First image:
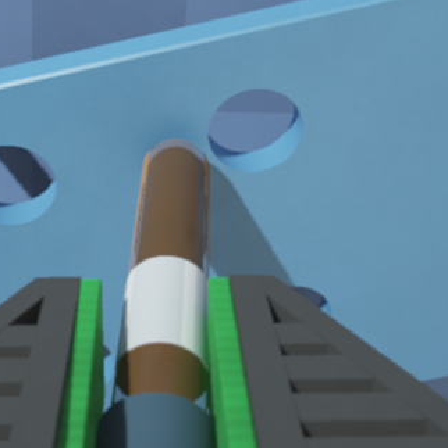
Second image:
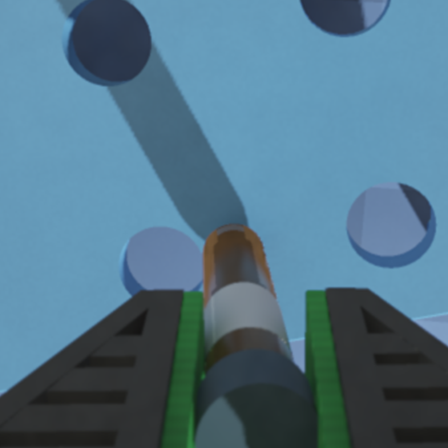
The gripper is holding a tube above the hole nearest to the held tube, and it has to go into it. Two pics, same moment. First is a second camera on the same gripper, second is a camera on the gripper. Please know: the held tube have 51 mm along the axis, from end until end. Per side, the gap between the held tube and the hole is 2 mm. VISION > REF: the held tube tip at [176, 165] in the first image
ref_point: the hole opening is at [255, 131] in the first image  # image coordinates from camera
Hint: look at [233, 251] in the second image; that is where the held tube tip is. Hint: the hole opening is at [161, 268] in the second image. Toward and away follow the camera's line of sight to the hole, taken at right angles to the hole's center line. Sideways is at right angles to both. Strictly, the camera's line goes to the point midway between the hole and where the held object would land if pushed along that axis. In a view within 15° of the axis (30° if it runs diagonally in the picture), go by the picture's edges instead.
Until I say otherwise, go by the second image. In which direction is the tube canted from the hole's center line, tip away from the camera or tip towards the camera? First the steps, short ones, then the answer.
Tip at [233, 251]
50 mm back along its center line: [258, 437]
If it were straight, that would be at [179, 445]
The difference has a component of 34.6 px towards the camera
At about 10.85 px/mm, that's 34.6 / 10.85 = 3.2 mm
Its rear end leans asin(3.2 / 50) = 4° that way, so its tip points away from the camera
=> away
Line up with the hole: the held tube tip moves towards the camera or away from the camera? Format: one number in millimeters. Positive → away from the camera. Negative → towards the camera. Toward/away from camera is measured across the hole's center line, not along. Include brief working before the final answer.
The second image: tip at [233, 251], hole at [161, 268]
The first image: tip at [176, 165], hole at [255, 131]
Let g be the gap along the axis, d the offset away from the second image's camera, and s the offset to the right in the second image
s ≈ 8.8 mm
In the second image it looks -6.6 mm out along the axis: 0.38 g + 0.92 d - 0.09 s = -6.6
In the first image it looks 0.8 mm out along the axis: 0.52 g - 0.64 d - 0.57 s = 0.8
Solving: g = 2.3 mm, d = -7.2 mm
=> 7.2
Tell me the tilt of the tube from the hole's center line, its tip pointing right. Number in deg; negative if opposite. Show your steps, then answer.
Tip at [233, 251]
50 mm back along its center line: [258, 437]
If it were straight, that would be at [179, 445]
The difference has a component of 70.6 px right
At about 11.84 px/mm, that's 70.6 / 11.84 = 6.0 mm
Its rear end leans asin(6.0 / 50) = 7° that way, so its tip points left
=> -7
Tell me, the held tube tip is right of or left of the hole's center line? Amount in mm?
right, 8.8 mm
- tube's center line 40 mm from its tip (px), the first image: [160, 396]
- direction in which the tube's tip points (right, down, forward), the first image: [0.06, -0.47, 0.88]
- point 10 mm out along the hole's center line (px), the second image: [148, 293]
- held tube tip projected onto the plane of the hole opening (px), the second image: [234, 246]
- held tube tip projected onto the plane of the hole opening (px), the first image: [175, 156]
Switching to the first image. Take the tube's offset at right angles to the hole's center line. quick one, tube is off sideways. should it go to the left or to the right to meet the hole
to the right
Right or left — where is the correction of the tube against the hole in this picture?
Right
